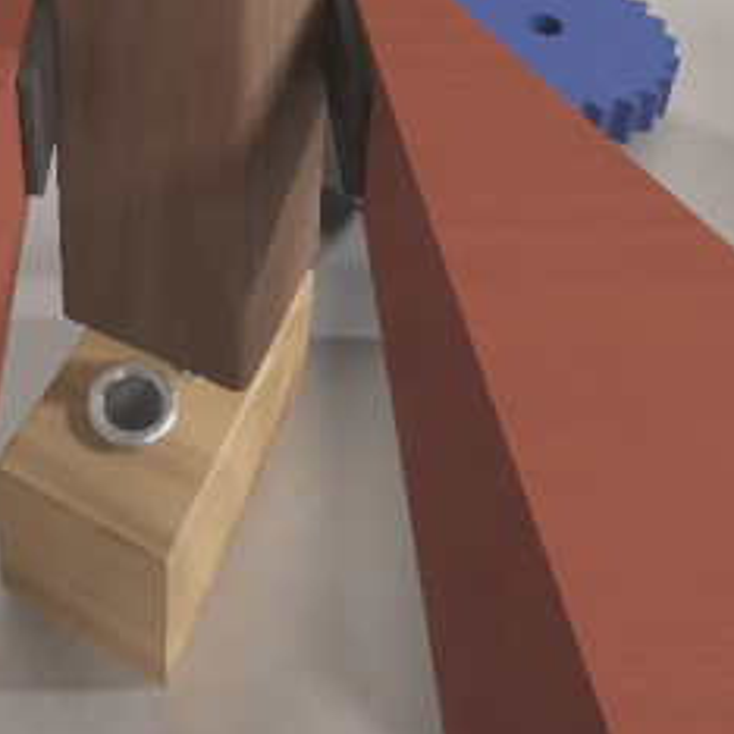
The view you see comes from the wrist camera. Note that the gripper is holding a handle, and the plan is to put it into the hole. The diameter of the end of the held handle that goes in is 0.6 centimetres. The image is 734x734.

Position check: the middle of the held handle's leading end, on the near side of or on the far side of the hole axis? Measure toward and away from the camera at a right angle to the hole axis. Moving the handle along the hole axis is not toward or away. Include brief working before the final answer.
Tip at (194, 360), hole at (132, 399)
Gap along the axis ≈ 2.1 mm
Pushed straight in, it lands at (194, 372)
Its miss has a component of 28.4 px to the far side
Scale that way ≈ 8.01 px/mm
Offset = 28.4 / 8.01 = 3.5 mm
=> Far side
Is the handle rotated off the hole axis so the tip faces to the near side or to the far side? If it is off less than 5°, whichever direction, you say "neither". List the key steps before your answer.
If it were straight, the handle would be seen about 36° from end-on
It's seen about 39° from end-on
Its tail end leans 39 - 36 = 3° to the far side, so its tip points to the near side
=> neither
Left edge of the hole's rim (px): (102, 399)
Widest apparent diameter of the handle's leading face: 49 px
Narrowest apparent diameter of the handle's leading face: 43 px
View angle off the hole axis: 35°
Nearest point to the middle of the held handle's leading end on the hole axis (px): (132, 387)
